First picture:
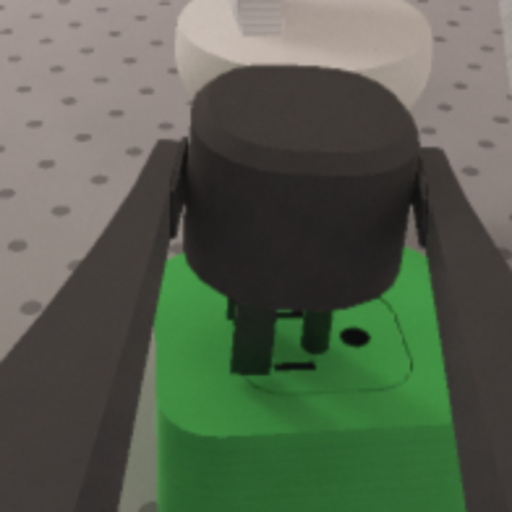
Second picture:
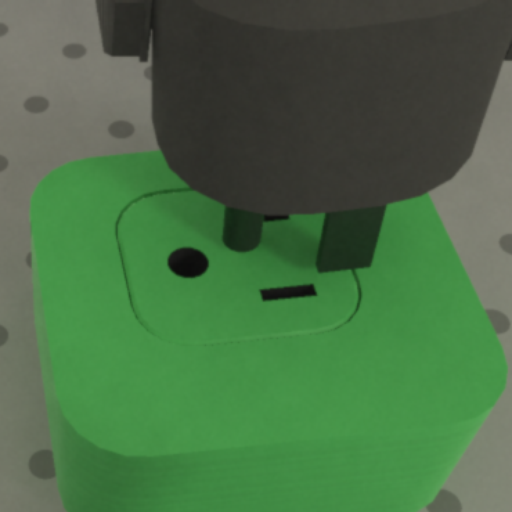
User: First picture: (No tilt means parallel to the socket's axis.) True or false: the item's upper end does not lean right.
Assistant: false
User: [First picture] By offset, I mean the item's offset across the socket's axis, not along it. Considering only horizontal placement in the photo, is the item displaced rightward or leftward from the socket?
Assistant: It's displaced leftward.
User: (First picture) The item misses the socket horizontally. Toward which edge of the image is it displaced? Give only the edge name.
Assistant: left
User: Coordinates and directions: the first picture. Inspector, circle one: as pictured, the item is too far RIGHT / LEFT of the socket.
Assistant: Left
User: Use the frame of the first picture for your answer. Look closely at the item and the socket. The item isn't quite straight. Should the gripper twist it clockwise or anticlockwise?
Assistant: anticlockwise
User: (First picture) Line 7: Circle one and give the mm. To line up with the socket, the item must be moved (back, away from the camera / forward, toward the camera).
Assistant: Back, away from the camera, 3.3 mm
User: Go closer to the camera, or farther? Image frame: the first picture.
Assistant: Farther.
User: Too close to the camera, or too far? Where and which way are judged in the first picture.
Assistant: Too close.
